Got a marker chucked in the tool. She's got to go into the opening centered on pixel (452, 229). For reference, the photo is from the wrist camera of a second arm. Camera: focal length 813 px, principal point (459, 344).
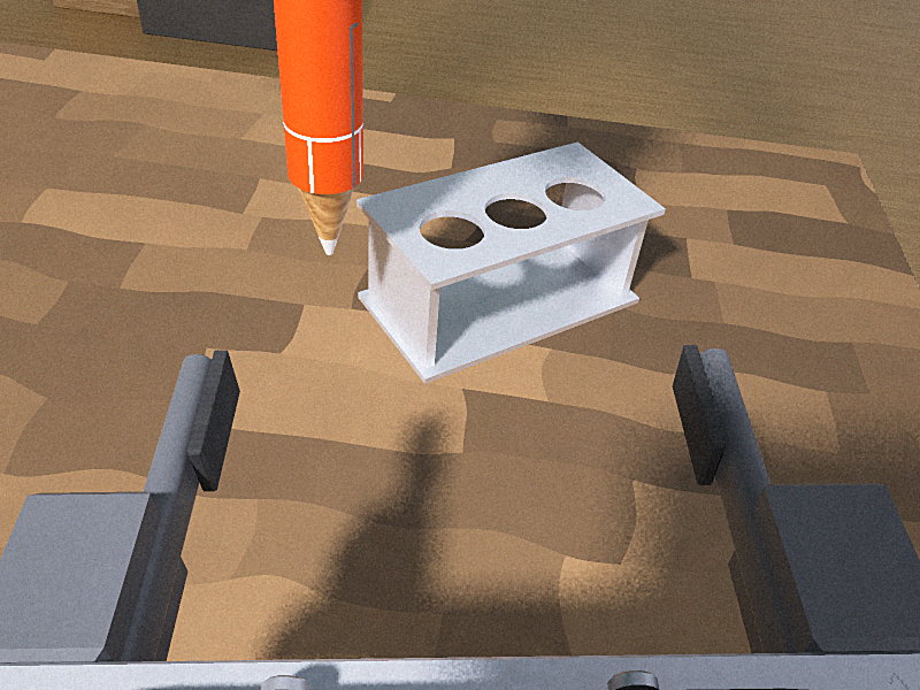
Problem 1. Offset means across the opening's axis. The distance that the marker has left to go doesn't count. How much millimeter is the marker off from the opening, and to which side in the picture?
32.3 mm to the left
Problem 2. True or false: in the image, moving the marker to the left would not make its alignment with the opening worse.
False
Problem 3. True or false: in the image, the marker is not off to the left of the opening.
False
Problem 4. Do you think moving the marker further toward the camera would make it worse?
Yes
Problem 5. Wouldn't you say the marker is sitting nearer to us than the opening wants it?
Yes
